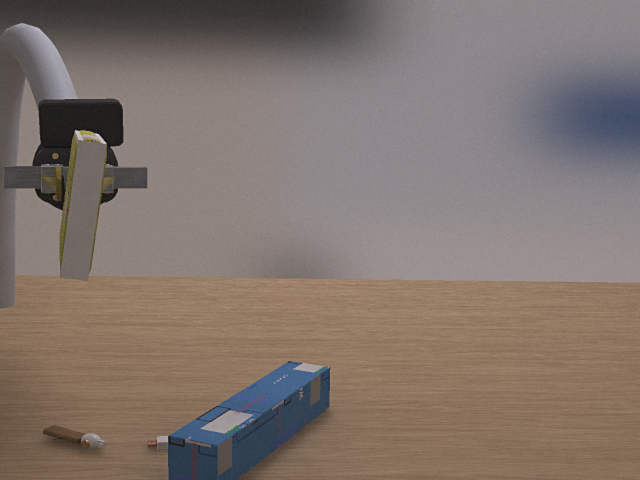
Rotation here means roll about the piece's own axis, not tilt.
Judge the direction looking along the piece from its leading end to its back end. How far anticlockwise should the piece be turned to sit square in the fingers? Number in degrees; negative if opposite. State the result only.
8
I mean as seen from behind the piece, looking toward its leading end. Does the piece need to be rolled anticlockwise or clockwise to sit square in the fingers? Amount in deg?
8° clockwise
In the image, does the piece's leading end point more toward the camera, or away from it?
toward
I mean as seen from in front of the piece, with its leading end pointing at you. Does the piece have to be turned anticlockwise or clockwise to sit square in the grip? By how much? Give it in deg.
8° anticlockwise
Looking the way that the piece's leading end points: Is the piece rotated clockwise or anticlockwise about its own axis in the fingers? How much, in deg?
8° anticlockwise
